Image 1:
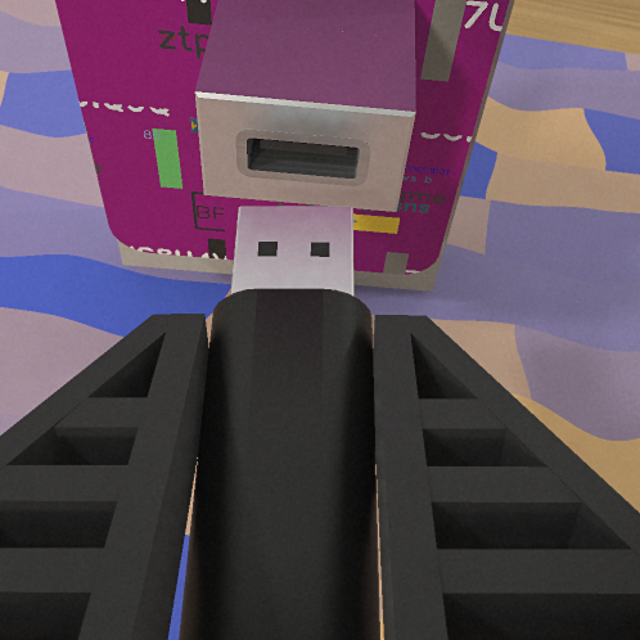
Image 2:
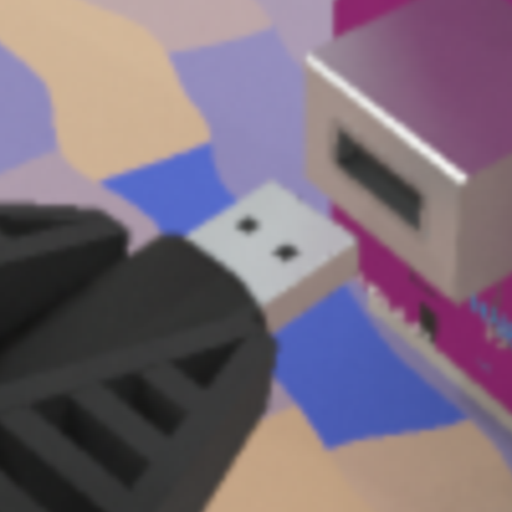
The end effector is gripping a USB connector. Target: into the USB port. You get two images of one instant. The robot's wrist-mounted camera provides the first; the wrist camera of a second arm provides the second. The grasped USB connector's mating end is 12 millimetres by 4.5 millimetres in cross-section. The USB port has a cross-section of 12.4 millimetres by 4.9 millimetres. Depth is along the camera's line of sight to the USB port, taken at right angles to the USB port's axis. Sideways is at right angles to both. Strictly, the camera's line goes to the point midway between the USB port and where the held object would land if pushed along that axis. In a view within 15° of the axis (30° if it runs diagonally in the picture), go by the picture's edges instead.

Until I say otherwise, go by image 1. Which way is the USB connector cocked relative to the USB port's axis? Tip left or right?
Left
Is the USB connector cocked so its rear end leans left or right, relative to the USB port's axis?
Right
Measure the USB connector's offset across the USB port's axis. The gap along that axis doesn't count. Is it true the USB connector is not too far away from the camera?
No
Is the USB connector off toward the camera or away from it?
away
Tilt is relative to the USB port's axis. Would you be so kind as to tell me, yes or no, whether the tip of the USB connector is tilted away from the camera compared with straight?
No
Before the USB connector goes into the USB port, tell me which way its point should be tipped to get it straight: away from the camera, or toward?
Away
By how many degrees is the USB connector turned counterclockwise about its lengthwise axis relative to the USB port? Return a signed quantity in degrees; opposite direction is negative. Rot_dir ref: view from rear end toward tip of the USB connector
+4
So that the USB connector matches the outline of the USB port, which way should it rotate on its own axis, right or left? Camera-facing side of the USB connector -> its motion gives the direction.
Right
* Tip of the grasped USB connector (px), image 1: (296, 217)
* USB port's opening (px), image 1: (302, 158)
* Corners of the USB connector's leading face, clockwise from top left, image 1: (238, 204), (353, 205), (352, 230), (242, 230)
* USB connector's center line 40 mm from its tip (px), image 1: (280, 621)
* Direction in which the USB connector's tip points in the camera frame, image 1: [0.00, -0.83, 0.56]
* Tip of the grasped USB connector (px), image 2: (316, 225)
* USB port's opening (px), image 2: (378, 179)
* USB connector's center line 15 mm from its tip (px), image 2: (189, 311)
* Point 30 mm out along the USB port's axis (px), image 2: (111, 322)
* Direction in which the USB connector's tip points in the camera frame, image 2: [0.69, -0.43, 0.58]
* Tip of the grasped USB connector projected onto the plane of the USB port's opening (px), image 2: (378, 192)
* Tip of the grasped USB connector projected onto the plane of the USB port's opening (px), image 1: (302, 169)
